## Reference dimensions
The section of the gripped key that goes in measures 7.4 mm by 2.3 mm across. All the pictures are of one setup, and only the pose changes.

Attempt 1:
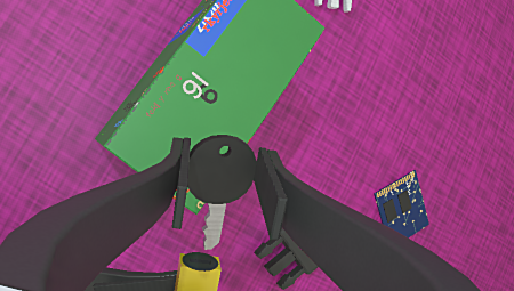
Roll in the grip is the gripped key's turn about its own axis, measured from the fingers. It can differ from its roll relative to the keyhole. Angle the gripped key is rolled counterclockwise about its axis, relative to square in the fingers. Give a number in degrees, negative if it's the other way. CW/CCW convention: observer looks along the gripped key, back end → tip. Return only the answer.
+14

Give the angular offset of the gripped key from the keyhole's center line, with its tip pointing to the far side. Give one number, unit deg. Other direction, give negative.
0
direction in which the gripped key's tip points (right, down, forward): [-0.14, 0.98, 0.12]

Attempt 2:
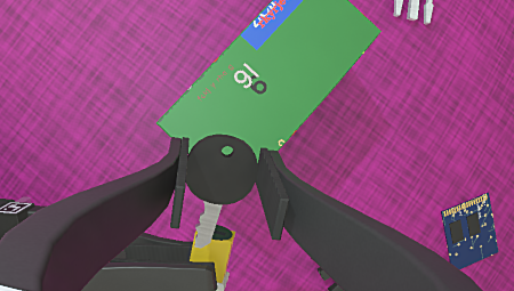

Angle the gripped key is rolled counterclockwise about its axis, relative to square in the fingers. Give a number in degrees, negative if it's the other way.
0
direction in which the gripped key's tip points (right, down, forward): [-0.26, 0.96, 0.12]
